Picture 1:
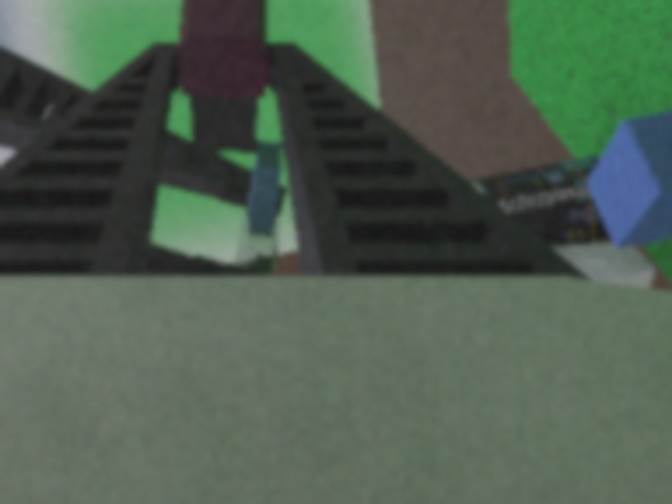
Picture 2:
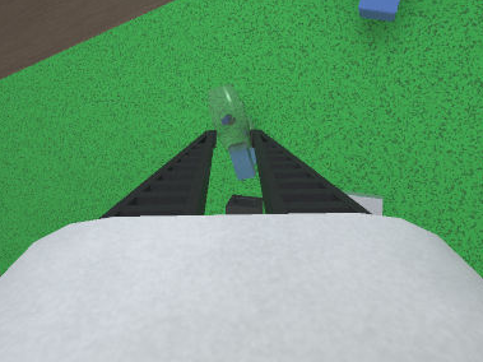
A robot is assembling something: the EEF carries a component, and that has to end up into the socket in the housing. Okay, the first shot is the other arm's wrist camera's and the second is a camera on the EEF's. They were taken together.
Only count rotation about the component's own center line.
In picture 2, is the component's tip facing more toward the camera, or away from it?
away
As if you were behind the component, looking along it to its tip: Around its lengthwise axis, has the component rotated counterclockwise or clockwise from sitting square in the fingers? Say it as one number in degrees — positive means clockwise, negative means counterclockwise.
13
